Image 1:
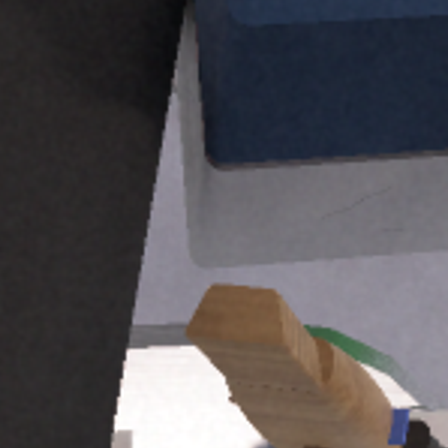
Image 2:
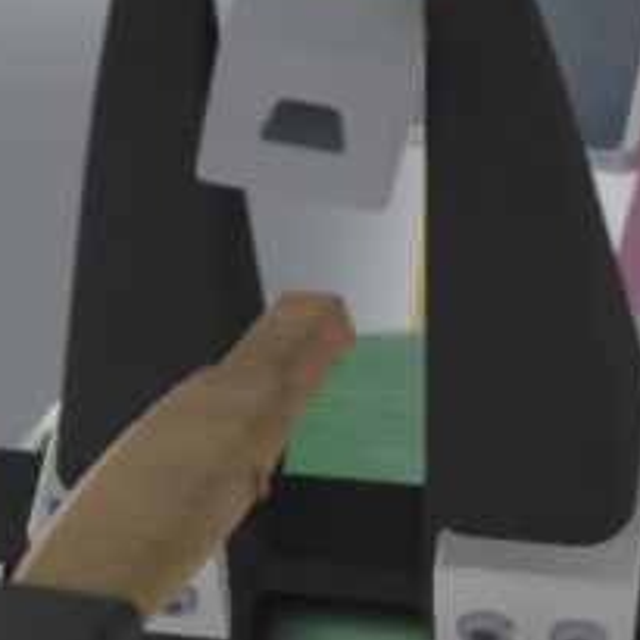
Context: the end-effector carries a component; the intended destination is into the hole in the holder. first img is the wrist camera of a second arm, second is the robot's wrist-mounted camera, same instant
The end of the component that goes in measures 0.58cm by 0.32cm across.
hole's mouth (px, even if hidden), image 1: (329, 145)
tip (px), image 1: (238, 313)
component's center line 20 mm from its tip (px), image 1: (306, 394)
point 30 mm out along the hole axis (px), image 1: (275, 340)
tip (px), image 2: (313, 313)
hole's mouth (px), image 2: (305, 126)
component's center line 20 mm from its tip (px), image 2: (187, 467)
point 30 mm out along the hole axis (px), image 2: (260, 364)
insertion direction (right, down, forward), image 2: [0.21, -0.65, 0.73]
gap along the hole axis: 22.4 mm
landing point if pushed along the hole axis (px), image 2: (342, 141)
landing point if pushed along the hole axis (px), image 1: (273, 161)
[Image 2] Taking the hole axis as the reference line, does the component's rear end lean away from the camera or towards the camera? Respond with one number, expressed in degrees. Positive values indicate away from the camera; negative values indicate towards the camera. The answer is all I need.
-2
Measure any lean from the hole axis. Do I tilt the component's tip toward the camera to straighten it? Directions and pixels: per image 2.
Yes.
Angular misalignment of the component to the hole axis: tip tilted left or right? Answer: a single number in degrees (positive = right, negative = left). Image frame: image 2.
16
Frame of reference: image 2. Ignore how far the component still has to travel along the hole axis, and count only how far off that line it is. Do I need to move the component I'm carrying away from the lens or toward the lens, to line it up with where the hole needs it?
I need to move it toward the lens.
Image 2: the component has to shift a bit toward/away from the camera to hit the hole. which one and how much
toward, 0.7 mm
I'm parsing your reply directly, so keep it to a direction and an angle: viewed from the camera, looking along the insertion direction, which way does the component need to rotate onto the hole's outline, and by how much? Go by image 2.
clockwise 15°
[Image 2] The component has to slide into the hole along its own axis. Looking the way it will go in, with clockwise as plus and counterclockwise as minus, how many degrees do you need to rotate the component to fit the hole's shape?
+15°
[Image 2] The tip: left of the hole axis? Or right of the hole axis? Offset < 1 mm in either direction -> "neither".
right
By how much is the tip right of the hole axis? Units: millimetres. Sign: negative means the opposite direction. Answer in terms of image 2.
2.7
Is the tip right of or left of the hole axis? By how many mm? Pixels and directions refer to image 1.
left, 2.4 mm
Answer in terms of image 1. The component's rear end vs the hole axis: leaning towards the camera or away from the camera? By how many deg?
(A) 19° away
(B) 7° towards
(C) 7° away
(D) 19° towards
C
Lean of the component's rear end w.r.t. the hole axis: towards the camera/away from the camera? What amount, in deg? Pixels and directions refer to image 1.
away, 7°
